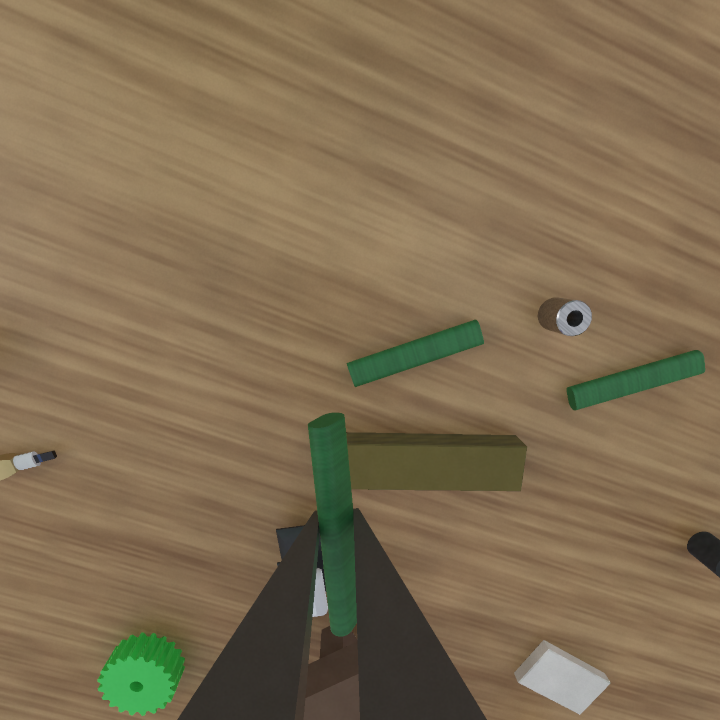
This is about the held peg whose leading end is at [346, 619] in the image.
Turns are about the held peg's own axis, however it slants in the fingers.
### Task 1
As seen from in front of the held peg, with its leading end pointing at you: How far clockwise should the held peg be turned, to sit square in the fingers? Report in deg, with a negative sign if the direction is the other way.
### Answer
+32

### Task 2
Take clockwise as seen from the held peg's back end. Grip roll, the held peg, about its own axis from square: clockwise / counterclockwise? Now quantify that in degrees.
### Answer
32 degrees clockwise
